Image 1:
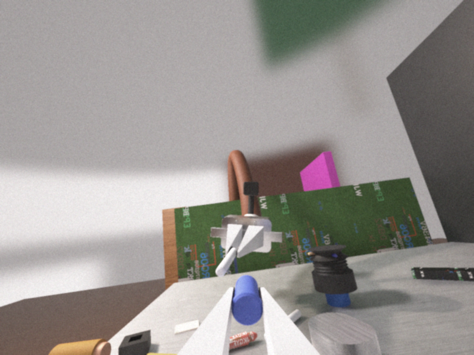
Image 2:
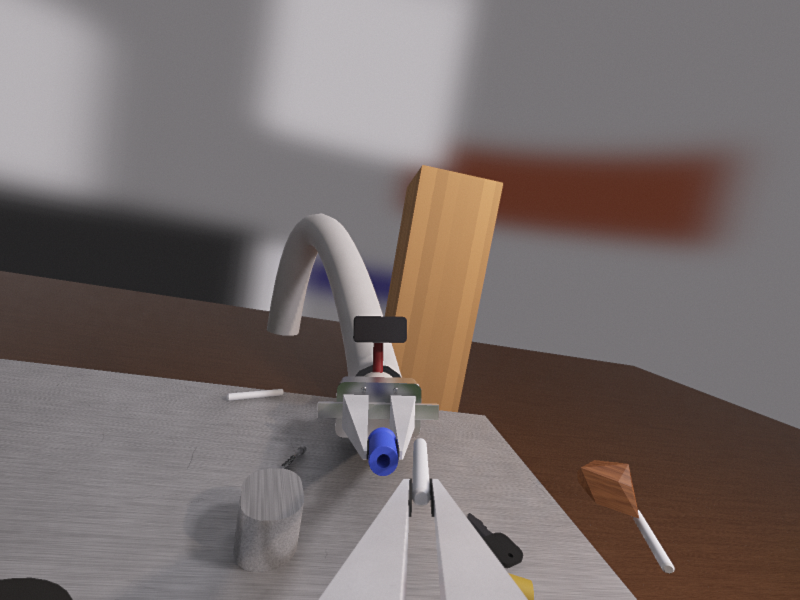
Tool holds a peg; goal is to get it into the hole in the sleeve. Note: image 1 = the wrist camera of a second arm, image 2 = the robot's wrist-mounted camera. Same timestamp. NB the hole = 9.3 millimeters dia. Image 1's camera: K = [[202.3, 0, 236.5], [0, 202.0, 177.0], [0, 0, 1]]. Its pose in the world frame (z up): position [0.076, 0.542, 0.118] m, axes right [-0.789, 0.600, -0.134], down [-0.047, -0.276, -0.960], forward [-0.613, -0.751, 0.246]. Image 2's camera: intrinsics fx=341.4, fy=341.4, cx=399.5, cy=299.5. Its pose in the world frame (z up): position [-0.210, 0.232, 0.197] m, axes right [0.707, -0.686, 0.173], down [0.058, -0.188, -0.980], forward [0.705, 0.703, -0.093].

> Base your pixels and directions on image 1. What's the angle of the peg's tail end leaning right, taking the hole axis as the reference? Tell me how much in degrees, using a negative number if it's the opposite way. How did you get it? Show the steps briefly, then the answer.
Tip at [220, 272]
50 mm back along its center line: [231, 256]
If it were straight, that would be at [225, 255]
The difference has a component of 5.8 px right
At about 0.86 px/mm, that's 5.8 / 0.86 = 6.7 mm
Its tail end leans asin(6.7 / 50) = 8° that way, so its tip points left
Answer: 8

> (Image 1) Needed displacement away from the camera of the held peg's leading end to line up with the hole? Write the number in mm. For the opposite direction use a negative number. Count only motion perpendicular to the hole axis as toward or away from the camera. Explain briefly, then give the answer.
Image 1: tip at [220, 272], hole at [246, 286]
Image 2: tip at [419, 444], hole at [383, 461]
Let g be the gap along the axis, d the offset away from image 1's camera, and s the offset to the right in image 1
s ≈ -25.8 mm
In image 1 it looks 11.3 mm out along the axis: 0.41 g - 0.9 d - 0.14 s = 11.3
In image 2 it looks -7.3 mm out along the axis: 0.37 g + 0.93 d + 0.01 s = -7.3
Solving: g = 1.1 mm, d = -8.0 mm
Answer: 8.0

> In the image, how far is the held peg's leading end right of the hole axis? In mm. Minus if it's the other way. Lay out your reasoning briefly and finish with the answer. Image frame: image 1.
Tip at [220, 272], hole at [246, 286]
Gap along the axis ≈ 1.3 mm
Pushed straight in, it lands at [219, 273]
Its miss has a component of 28.4 px left
Scale that way ≈ 1.1 px/mm
Offset = 28.4 / 1.1 = 25.8 mm
Answer: -25.8

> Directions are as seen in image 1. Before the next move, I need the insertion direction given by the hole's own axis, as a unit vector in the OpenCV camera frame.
[-0.04, -0.07, -1.00]

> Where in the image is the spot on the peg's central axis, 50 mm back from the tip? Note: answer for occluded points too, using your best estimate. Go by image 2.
[420, 478]

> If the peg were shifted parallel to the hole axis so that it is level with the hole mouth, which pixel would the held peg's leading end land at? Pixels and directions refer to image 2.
[419, 443]
